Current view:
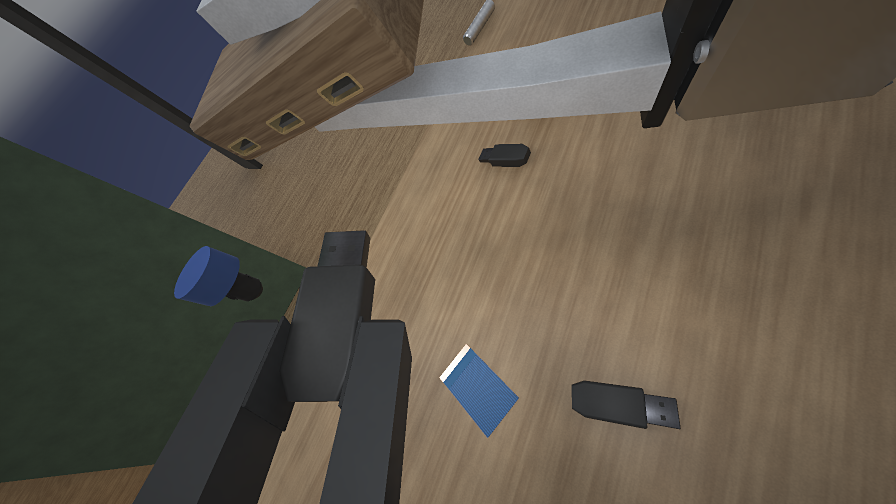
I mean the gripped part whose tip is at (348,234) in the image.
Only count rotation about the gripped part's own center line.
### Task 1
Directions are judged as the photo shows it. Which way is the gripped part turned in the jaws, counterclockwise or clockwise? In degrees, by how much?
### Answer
Counterclockwise, 4°

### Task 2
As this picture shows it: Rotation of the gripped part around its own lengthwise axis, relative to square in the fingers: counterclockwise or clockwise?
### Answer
Counterclockwise
